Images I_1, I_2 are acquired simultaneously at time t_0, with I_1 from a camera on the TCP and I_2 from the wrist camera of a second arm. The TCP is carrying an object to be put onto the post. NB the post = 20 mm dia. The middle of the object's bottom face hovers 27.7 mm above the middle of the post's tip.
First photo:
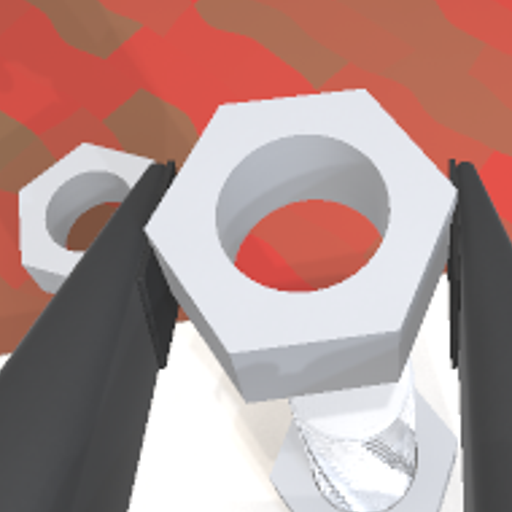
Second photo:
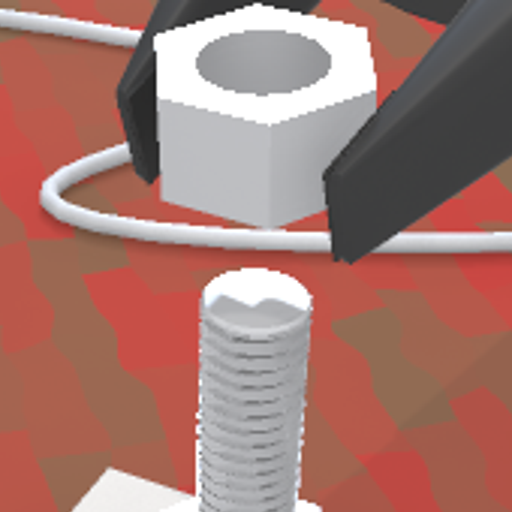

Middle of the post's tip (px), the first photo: (348, 372)
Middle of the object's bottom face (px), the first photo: (311, 270)
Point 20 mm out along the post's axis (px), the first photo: (340, 327)
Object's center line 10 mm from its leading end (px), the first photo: (306, 235)
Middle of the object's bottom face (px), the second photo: (263, 166)
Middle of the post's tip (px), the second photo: (256, 298)
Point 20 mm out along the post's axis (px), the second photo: (261, 191)
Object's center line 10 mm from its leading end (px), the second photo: (263, 106)
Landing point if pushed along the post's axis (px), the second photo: (256, 318)
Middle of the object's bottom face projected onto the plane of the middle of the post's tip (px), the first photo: (327, 339)
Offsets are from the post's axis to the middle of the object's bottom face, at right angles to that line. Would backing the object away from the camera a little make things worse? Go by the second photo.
No
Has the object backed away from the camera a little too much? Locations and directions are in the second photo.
No
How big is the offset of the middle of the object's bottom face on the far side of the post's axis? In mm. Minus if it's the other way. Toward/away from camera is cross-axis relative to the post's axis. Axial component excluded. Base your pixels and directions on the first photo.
+6
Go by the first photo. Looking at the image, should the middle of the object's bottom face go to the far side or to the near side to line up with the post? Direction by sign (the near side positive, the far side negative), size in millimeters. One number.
+6
